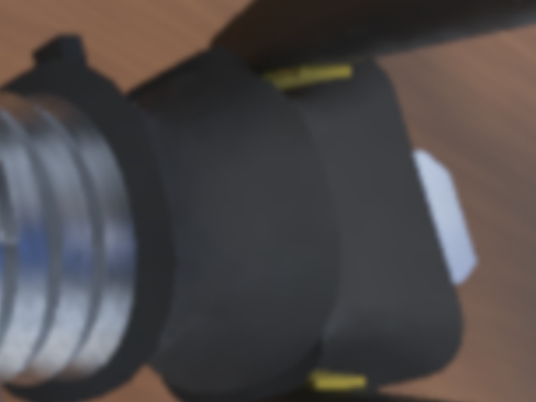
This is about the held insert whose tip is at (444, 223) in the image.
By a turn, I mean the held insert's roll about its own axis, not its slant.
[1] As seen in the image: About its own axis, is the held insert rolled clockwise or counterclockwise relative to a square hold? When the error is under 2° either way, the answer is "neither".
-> Counterclockwise

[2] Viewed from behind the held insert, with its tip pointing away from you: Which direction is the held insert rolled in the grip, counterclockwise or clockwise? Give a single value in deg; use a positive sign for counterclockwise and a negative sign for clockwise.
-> 16

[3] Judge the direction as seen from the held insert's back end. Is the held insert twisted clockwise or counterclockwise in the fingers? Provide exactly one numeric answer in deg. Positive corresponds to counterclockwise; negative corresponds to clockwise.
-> 16

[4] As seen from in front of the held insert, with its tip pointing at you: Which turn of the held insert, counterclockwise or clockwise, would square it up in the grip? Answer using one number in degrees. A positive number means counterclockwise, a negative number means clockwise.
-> 16
